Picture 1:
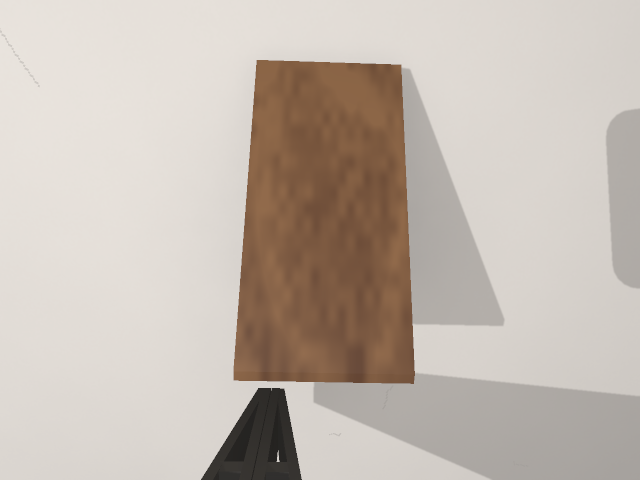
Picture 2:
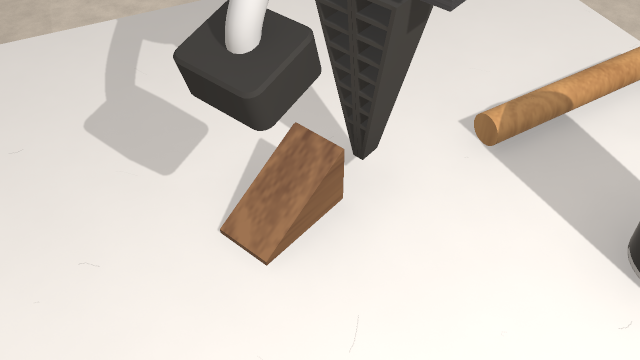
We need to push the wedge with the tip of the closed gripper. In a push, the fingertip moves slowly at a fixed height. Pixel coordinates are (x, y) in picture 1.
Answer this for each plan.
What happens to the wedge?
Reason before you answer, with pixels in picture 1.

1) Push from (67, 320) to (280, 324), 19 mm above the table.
Center of mass: (324, 236)
Looking along the push, its line passes 20 mm right of the center of mass.
Pushing on the right turns it counterclockwise.
Answer: It slides, and turns counterclockwise by about 15° (seen from above).
